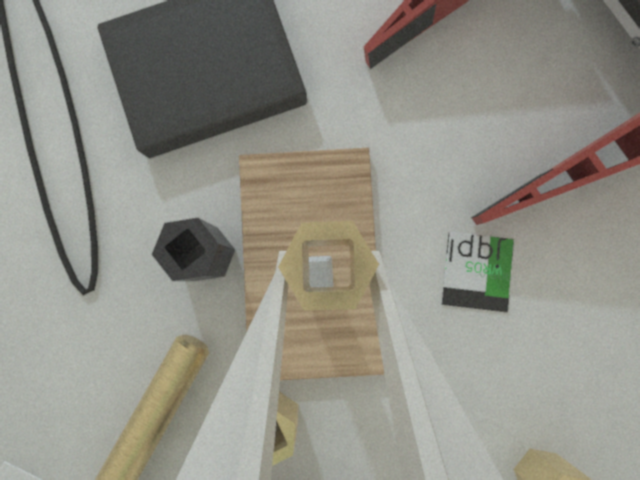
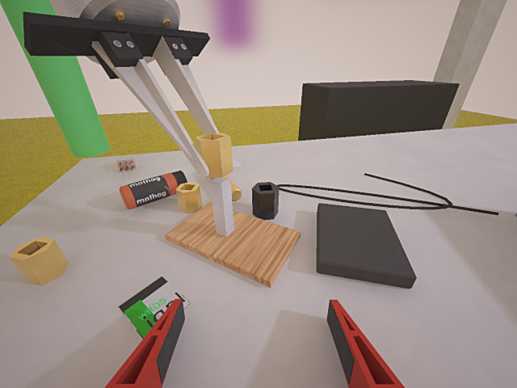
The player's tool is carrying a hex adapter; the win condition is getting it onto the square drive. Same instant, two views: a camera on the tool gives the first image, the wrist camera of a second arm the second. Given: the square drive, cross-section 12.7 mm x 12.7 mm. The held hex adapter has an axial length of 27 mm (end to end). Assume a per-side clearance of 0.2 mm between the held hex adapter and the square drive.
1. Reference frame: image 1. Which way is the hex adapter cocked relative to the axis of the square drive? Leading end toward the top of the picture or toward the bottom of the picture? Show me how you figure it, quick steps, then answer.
Leading end at (329, 266)
20 mm back along its center line: (328, 265)
If it were straight, that would be at (331, 263)
The difference has a component of 2.2 px toward the bottom of the picture
At about 3.7 px/mm, that's 2.2 / 3.7 = 0.6 mm
Its tail end leans asin(0.6 / 20) = 2° that way, so its leading end points toward the top of the picture
=> up
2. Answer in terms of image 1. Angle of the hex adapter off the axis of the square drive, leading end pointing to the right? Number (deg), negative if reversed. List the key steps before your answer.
Leading end at (329, 266)
20 mm back along its center line: (328, 265)
If it were straight, that would be at (331, 263)
The difference has a component of 2.4 px to the left
At about 3.7 px/mm, that's 2.4 / 3.7 = 0.6 mm
Its tail end leans asin(0.6 / 20) = 2° that way, so its leading end points to the right
=> 2
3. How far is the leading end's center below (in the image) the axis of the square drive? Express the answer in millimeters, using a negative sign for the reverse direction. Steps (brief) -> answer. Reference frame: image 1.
Leading end at (329, 266), square drive at (314, 274)
Gap along the axis ≈ 9.8 mm
Pushed straight on, it lands at (329, 267)
Its miss has a component of 7.3 px toward the top of the picture
Scale that way ≈ 2.9 px/mm
Offset = 7.3 / 2.9 = 2.5 mm
=> -2.5
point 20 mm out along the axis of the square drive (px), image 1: (313, 273)
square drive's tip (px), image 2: (219, 179)
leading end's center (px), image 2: (216, 171)
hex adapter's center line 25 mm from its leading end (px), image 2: (213, 139)
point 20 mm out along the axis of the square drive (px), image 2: (217, 156)
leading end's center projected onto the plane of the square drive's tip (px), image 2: (218, 183)
